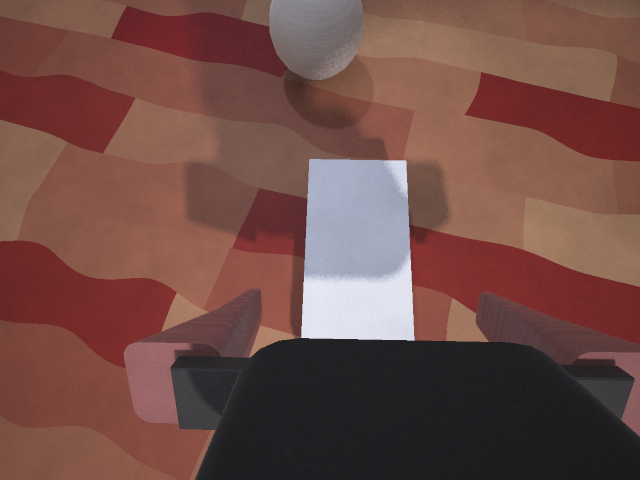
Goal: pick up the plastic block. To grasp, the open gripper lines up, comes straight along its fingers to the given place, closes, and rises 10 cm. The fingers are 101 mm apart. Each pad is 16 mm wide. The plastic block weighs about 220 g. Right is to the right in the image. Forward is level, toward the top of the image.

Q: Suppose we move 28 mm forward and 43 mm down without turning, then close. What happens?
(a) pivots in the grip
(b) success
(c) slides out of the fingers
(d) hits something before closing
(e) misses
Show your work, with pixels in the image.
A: Open fingertips: (278, 262) and (438, 264)
Their height above the table: 11 mm
Way in: clear.
The fingers overlap it by 29 mm from their tips.
Width at the pads: 59 mm
Once gripped, the pads press on it head-on.
Weight: about 220 g
Center of mass: (354, 266)
The pads can hold that.
Answer: b

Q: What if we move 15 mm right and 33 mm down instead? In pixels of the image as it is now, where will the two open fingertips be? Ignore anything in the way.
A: (299, 306) and (475, 309)
